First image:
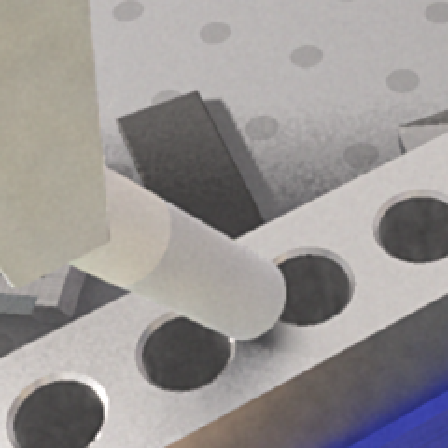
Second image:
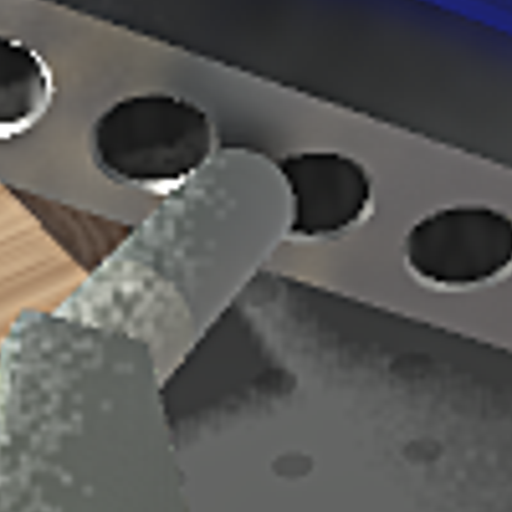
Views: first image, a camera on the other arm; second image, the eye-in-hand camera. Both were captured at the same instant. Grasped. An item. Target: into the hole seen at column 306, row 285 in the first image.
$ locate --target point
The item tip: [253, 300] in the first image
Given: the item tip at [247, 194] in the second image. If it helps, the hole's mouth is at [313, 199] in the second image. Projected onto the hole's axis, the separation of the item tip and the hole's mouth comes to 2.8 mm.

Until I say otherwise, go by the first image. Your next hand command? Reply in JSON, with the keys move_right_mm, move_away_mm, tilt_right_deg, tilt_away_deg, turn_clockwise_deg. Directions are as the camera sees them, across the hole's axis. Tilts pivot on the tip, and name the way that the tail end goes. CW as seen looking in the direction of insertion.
{"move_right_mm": 7.5, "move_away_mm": 2.9, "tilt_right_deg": 28, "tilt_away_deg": 10, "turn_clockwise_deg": 0}
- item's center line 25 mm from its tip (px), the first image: [135, 240]
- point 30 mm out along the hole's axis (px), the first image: [282, 137]
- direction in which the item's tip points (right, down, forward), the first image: [0.50, 0.29, 0.82]
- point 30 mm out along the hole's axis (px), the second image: [337, 421]
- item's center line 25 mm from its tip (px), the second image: [140, 312]
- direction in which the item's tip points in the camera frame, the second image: [0.45, -0.38, 0.81]
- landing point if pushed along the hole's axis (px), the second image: [246, 176]
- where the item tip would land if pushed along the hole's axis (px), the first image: [255, 312]
